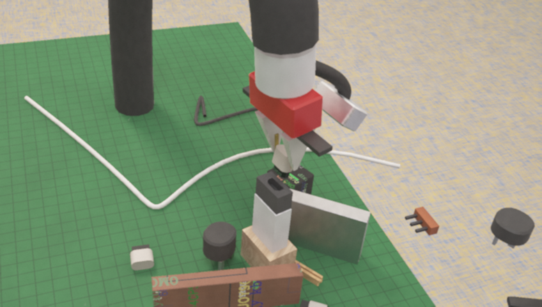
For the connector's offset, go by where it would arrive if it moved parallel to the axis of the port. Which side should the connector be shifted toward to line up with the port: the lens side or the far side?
the lens side
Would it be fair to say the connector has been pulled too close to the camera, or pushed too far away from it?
pushed
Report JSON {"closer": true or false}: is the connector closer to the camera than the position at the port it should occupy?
{"closer": false}
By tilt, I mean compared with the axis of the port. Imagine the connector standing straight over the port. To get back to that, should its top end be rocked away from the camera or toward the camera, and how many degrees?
Toward the camera, 6.2 degrees.
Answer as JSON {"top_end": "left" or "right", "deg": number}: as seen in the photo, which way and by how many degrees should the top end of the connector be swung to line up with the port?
{"top_end": "left", "deg": 8.4}
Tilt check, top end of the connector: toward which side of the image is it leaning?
Right
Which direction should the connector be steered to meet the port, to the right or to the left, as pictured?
It should be steered to the left.
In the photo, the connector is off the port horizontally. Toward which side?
The right side
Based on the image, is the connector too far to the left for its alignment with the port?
No
